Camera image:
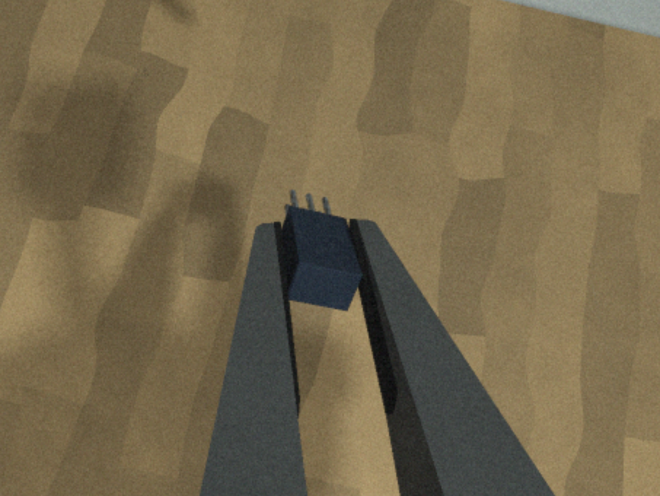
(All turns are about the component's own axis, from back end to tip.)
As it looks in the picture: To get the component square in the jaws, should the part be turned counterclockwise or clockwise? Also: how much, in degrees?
Counterclockwise, 17°
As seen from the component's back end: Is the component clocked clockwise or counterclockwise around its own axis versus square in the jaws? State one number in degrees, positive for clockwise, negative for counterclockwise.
17
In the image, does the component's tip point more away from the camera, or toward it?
Away
